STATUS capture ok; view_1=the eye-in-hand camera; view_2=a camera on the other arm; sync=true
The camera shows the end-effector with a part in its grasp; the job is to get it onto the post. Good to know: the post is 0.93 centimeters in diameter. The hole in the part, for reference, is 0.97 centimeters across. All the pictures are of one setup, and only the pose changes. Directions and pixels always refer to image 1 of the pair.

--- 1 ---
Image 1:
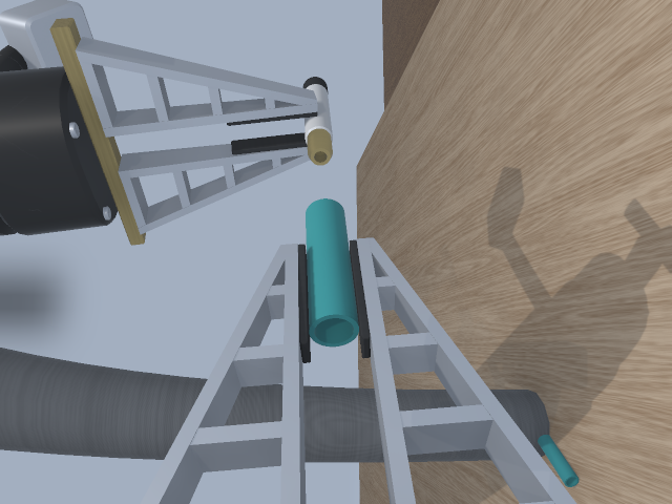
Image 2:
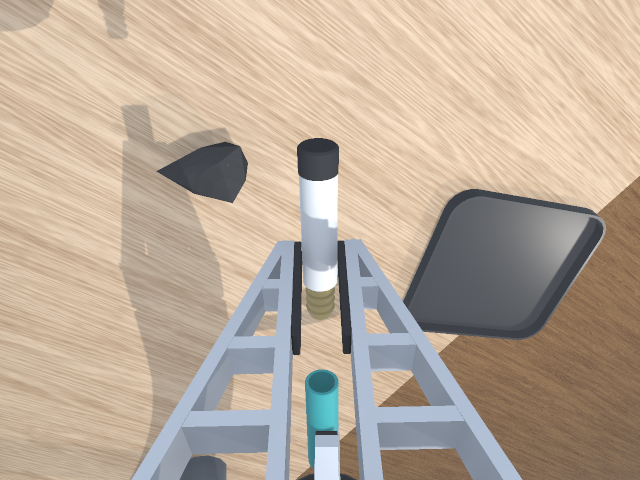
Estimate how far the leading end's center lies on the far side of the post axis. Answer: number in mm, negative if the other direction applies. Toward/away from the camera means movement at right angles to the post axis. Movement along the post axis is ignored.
0.0
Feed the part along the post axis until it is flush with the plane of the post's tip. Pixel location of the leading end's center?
(320, 157)
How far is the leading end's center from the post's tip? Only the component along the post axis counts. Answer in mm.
33.5 mm

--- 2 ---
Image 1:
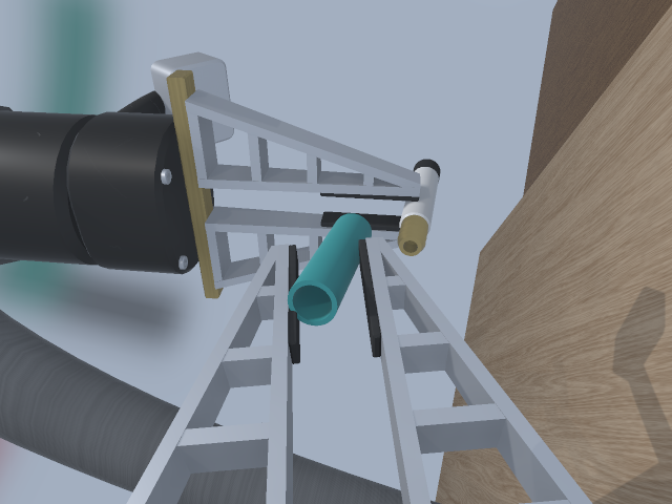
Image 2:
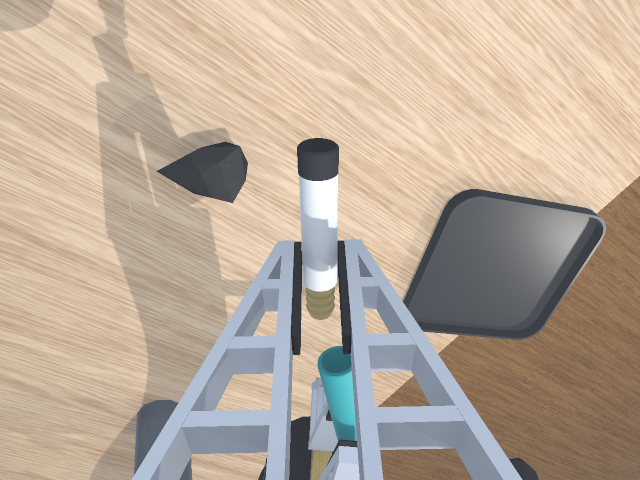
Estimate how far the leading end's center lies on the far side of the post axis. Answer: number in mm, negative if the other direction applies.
-1.0
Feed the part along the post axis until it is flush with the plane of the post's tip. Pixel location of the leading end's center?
(354, 227)
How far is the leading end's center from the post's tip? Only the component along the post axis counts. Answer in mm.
2.7 mm

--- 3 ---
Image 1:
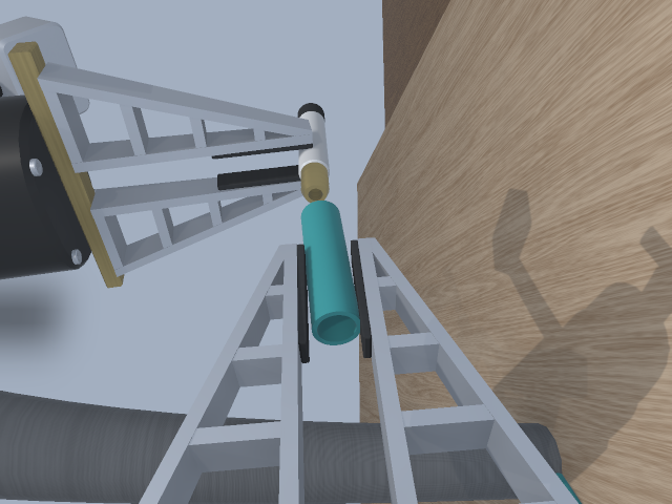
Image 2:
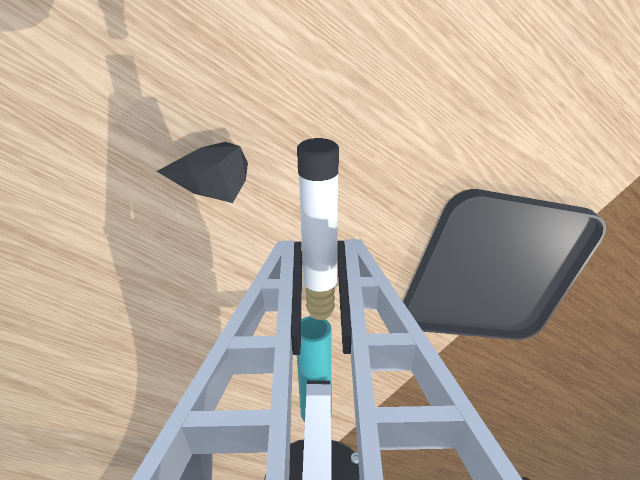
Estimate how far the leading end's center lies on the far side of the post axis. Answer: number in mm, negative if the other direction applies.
2.6
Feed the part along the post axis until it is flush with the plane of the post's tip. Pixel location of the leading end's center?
(319, 201)
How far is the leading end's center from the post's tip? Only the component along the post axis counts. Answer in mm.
8.1 mm

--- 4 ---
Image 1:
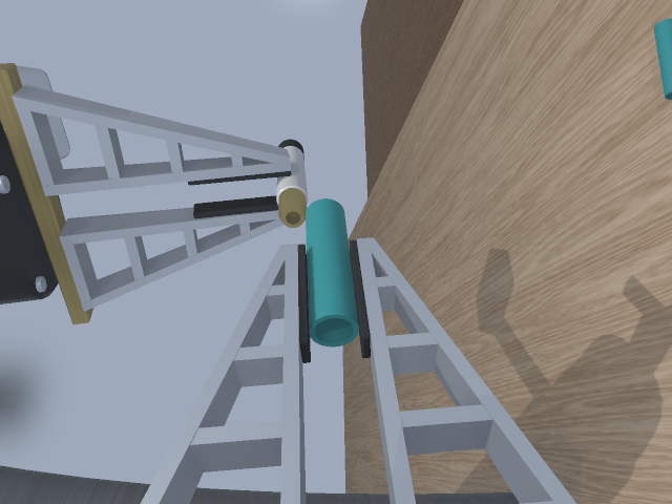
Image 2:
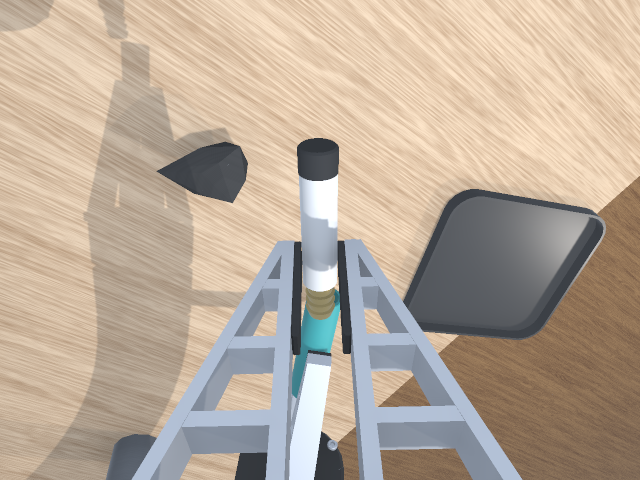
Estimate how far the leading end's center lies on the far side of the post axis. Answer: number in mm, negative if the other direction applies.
-1.1
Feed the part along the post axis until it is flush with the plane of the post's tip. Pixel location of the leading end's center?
(324, 211)
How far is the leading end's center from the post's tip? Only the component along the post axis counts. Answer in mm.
1.5 mm
